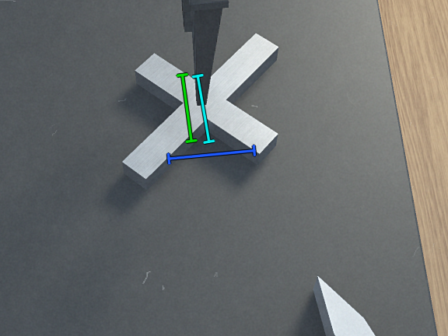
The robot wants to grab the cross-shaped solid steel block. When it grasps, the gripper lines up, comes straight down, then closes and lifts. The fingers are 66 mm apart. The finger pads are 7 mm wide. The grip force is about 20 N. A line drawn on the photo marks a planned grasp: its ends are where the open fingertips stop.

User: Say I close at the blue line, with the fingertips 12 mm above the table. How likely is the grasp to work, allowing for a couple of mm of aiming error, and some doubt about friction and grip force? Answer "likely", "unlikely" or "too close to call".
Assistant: unlikely
